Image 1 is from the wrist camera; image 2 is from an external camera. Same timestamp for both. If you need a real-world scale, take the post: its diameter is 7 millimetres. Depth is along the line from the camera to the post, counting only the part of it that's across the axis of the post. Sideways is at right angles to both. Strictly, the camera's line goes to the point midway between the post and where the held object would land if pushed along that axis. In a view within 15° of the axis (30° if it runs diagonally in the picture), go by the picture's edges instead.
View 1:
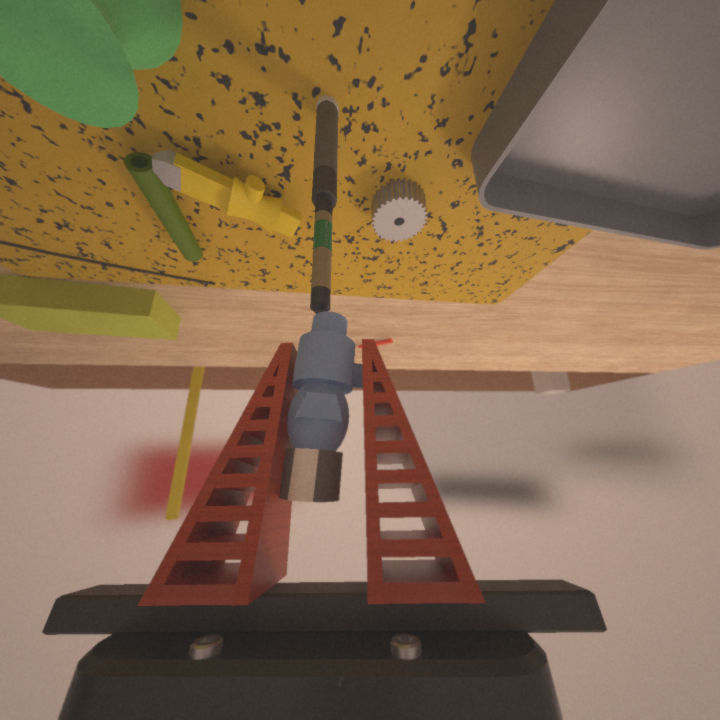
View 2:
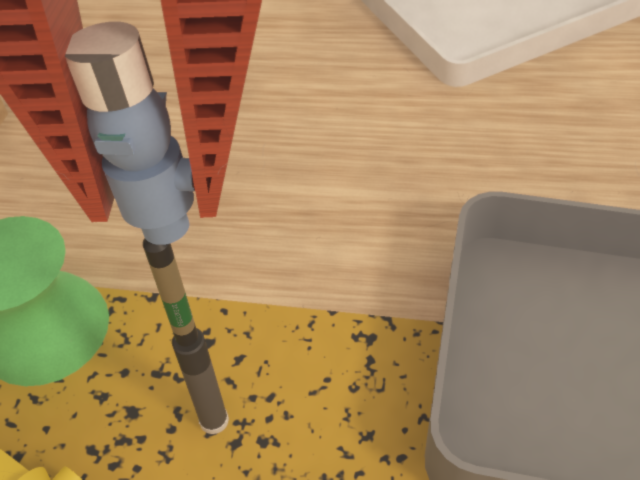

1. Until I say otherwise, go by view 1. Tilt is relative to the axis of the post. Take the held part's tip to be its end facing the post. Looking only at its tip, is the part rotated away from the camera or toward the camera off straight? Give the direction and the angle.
Away from the camera, 5°
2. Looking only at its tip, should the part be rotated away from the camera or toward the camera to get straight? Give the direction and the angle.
Toward the camera, 5°
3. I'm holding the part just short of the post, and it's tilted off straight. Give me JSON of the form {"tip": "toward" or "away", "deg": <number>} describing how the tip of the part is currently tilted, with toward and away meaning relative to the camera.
{"tip": "away", "deg": 5}
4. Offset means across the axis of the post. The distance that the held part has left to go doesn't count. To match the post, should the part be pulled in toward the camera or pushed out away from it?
Pushed out
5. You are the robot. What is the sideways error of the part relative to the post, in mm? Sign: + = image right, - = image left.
+4 mm
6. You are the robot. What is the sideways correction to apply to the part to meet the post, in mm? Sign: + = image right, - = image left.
-4 mm
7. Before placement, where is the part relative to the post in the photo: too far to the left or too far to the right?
It's too far to the right.
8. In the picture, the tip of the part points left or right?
right
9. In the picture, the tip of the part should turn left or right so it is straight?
left
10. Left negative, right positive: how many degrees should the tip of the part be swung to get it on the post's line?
-5°
